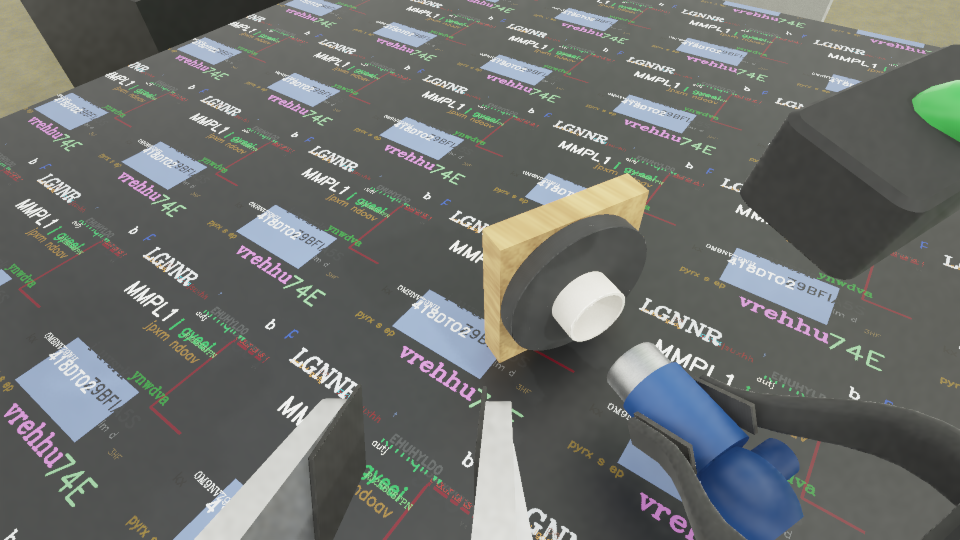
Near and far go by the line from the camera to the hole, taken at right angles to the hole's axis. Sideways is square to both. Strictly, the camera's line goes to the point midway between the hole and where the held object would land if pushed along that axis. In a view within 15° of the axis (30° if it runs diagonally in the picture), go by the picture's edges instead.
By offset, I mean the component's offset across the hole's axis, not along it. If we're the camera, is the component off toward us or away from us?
toward us
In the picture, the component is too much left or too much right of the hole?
Too much left
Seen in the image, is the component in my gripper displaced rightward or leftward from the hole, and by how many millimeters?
Leftward, 2.9 mm
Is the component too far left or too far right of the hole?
left
